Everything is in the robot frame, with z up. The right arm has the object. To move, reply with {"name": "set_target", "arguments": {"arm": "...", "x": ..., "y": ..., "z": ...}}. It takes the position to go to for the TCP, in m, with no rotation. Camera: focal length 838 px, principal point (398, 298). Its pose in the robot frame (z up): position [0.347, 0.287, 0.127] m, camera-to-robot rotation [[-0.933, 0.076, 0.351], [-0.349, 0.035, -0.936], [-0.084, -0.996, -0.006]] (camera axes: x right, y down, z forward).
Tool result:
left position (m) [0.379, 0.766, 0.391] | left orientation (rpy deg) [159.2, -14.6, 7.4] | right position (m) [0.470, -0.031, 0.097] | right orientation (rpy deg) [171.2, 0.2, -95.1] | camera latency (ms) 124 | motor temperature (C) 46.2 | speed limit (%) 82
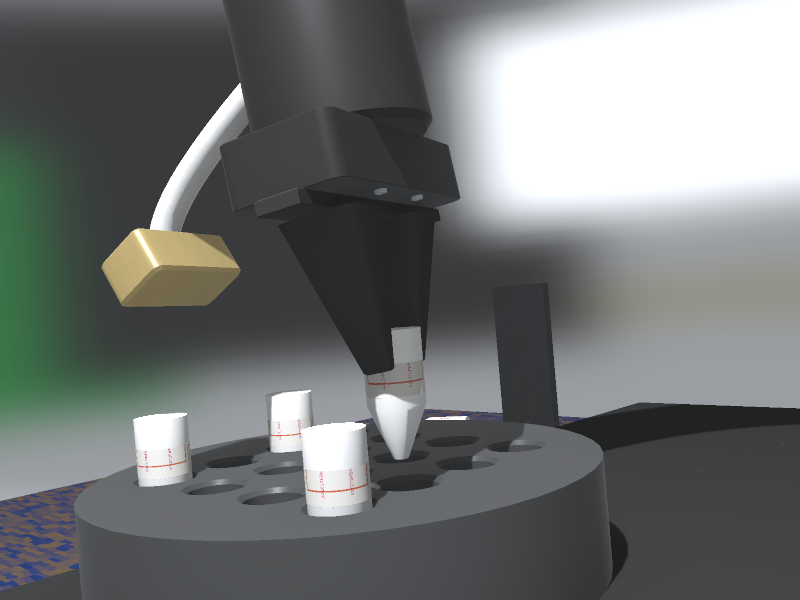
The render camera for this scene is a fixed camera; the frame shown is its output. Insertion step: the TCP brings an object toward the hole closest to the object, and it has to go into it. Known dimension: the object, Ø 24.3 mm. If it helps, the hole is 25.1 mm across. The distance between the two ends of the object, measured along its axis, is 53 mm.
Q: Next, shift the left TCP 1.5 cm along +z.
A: {"name": "set_target", "arguments": {"arm": "left", "x": 0.379, "y": 0.766, "z": 0.406}}
